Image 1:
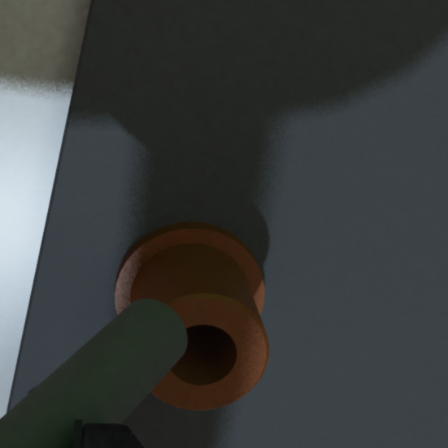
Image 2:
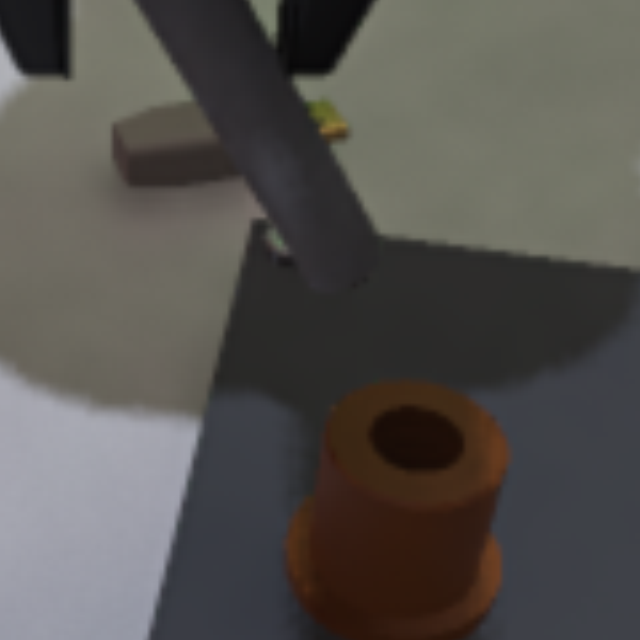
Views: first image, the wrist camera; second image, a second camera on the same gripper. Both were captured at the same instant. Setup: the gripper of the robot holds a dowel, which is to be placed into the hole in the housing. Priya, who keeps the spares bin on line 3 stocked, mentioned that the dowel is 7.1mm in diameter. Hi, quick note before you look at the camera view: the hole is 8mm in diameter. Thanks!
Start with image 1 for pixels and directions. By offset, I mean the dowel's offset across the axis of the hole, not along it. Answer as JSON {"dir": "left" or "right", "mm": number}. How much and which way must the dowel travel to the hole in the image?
{"dir": "right", "mm": 4}
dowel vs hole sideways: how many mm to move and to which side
4 mm, right
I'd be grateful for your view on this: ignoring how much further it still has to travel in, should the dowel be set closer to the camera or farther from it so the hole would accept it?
farther
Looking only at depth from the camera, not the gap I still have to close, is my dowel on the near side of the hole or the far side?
It's on the near side.
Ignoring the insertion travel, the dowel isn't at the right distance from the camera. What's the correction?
Move it farther from the camera.
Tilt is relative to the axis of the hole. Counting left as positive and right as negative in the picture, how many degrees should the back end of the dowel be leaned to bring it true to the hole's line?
-29°
